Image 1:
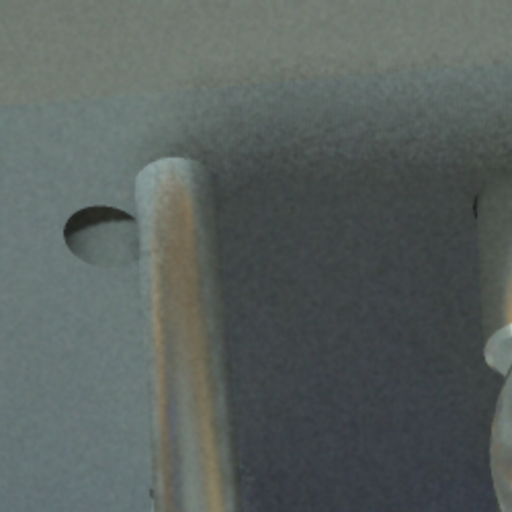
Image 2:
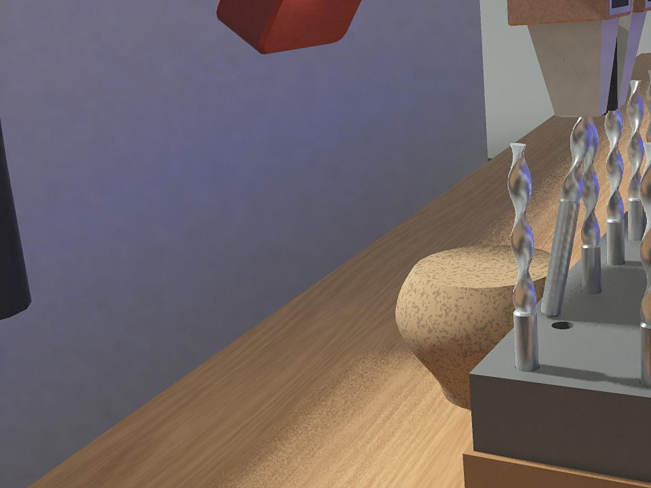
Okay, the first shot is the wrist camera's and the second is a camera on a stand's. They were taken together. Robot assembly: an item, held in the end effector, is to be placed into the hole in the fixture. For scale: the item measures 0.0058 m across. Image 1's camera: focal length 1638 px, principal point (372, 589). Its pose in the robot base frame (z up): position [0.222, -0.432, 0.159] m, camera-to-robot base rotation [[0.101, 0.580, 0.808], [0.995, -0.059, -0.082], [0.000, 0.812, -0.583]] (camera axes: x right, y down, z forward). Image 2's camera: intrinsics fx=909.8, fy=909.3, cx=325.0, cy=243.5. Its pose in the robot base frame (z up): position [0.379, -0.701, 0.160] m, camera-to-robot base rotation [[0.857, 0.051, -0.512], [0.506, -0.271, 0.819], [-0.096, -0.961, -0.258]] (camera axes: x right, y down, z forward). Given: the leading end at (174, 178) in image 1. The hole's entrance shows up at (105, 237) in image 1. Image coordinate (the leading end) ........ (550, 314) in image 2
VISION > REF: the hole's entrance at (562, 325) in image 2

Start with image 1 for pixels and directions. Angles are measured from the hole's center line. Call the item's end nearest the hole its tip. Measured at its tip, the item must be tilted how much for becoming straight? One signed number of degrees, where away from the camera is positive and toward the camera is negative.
+8°

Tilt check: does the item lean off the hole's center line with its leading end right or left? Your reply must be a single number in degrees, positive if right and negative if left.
-8

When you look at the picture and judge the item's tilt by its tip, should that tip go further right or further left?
The tip should go further right.

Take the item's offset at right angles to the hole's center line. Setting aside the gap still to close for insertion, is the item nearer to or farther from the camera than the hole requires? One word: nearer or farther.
nearer
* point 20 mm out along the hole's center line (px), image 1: (77, 437)
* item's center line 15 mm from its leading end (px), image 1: (186, 349)
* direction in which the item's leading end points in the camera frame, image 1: [-0.11, -0.89, 0.44]
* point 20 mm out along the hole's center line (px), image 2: (560, 258)
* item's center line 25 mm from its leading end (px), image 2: (564, 232)
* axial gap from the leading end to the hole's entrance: 1 mm
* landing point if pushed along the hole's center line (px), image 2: (550, 315)
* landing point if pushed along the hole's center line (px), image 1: (175, 173)

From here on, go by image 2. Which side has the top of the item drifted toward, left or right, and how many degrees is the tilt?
Right, 11°

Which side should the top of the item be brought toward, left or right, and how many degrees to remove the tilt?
Left, 11°
